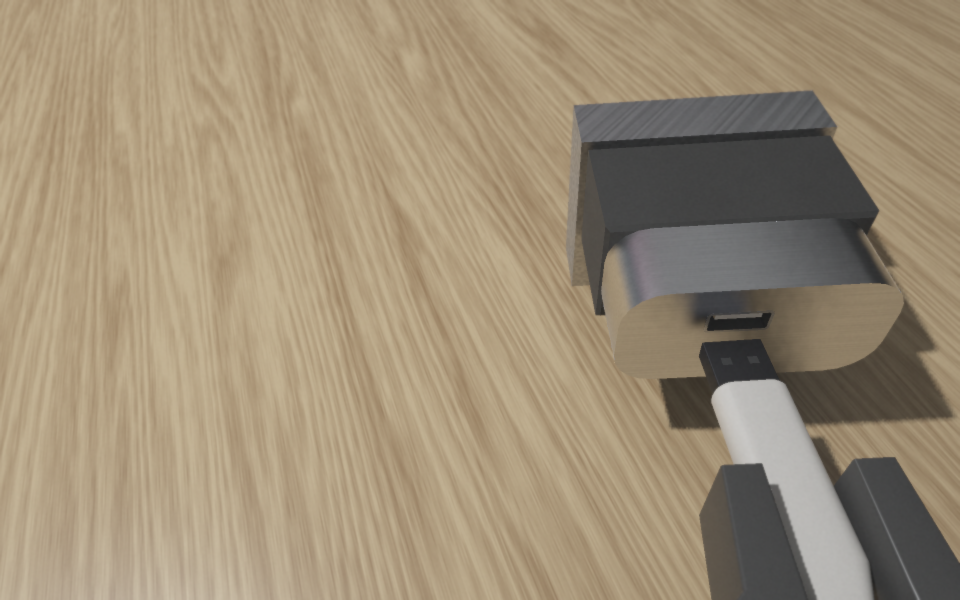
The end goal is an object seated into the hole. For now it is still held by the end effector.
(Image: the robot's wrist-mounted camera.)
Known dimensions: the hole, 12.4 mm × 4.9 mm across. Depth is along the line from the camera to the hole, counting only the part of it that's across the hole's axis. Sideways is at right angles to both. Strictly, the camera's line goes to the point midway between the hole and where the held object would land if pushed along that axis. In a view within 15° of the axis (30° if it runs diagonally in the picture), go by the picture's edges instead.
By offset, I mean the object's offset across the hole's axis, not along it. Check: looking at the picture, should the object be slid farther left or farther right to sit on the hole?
Farther right
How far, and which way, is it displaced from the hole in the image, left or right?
3 mm left
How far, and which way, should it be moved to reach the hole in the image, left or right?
3 mm right
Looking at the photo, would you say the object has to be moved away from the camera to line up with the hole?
No
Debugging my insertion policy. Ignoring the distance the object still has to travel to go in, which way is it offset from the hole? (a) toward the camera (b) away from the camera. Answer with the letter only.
b
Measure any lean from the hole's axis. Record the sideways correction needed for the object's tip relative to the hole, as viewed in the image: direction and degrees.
Right, 2°
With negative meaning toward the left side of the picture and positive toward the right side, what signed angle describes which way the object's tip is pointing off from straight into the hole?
-2°
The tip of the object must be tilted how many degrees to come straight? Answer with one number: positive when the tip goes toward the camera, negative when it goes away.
+4°
